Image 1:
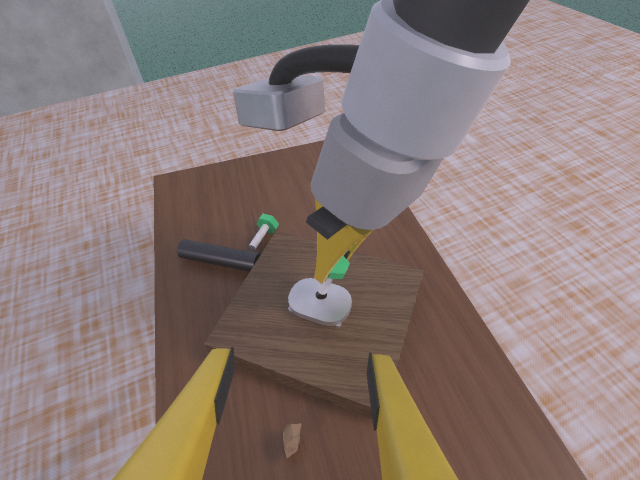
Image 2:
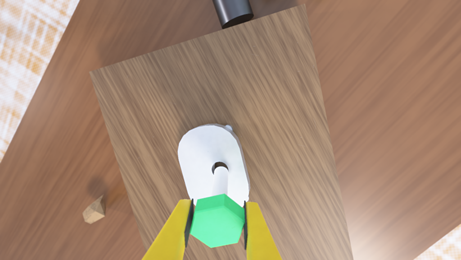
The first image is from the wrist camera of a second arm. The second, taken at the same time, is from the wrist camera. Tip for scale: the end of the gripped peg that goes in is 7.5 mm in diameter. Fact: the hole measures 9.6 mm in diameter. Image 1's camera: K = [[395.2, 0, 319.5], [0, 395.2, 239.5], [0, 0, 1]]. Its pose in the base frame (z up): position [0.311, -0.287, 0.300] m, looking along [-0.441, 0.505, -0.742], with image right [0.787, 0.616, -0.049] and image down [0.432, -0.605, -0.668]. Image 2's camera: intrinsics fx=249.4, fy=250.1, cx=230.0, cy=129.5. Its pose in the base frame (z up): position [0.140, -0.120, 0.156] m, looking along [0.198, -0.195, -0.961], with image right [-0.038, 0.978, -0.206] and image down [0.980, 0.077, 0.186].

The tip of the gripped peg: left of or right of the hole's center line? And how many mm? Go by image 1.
1.0 mm right
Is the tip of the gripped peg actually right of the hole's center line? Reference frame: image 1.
Yes
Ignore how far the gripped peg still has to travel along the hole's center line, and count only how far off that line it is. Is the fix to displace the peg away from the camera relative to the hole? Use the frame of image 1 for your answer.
No
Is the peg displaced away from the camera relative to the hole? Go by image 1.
Yes
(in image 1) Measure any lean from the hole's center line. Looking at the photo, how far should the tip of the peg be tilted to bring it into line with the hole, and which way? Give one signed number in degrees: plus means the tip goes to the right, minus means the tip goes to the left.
18°
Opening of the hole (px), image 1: (321, 294)
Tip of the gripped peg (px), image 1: (322, 290)
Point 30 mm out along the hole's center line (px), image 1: (319, 272)
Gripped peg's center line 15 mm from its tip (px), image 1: (327, 280)
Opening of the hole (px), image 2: (219, 170)
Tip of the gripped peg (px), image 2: (221, 172)
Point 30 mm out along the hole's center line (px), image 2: (202, 193)
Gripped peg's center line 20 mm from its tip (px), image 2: (219, 197)
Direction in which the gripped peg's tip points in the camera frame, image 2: [0.01, -0.42, 0.91]
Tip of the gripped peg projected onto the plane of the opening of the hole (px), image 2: (222, 170)
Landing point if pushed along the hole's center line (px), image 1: (322, 293)
